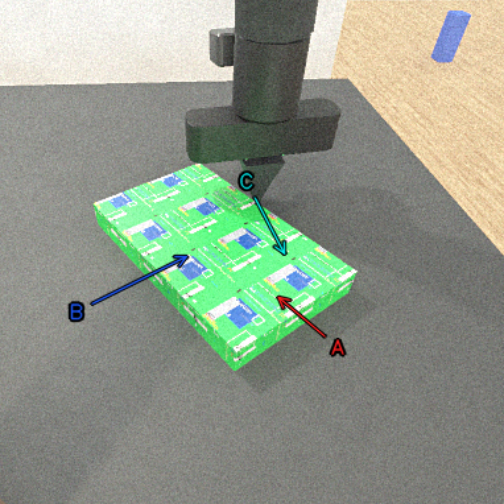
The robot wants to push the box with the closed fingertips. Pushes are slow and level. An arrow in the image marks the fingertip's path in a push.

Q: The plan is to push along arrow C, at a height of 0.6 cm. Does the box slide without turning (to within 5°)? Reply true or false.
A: false
